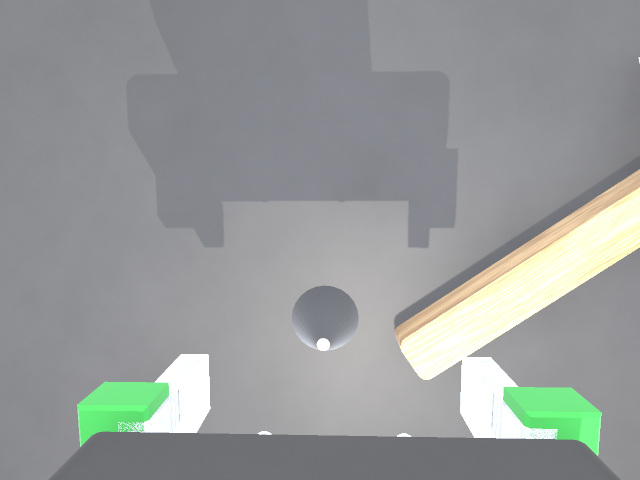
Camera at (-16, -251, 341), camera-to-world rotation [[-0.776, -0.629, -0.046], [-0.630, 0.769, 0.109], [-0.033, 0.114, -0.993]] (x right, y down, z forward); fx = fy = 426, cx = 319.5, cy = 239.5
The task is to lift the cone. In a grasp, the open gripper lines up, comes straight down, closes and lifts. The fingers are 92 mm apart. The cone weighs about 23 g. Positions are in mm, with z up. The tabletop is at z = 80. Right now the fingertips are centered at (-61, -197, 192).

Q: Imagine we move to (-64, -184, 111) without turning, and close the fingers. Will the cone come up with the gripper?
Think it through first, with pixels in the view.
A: Open fingertips: (242, 339) and (406, 341)
Their height above the table: 31 mm
Way in: clear.
The fingers overlap it by 15 mm from their tips.
Width at the pads: 17 mm
Once gripped, the pads press on it about 20° from head-on.
Weight: about 23 g
Center of mass: (324, 325), 1 mm horizontally from the middle of where it's gripped
The pads can hold that.
Answer: Yes.
